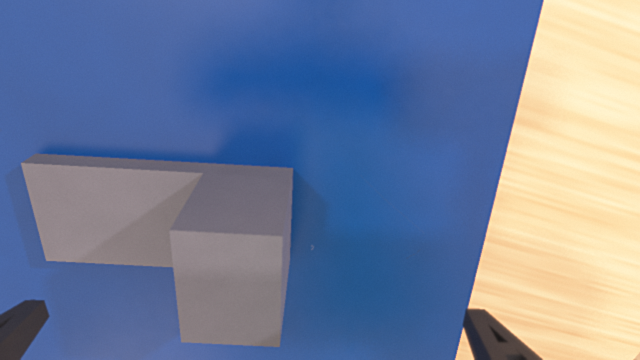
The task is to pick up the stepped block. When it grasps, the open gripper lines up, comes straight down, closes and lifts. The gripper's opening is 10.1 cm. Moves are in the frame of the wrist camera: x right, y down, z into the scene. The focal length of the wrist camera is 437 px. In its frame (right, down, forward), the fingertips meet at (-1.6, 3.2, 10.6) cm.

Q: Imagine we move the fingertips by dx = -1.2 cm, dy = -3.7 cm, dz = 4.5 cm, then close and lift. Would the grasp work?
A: No

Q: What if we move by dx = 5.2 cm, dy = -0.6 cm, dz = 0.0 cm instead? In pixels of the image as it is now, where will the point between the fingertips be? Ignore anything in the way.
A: (468, 287)
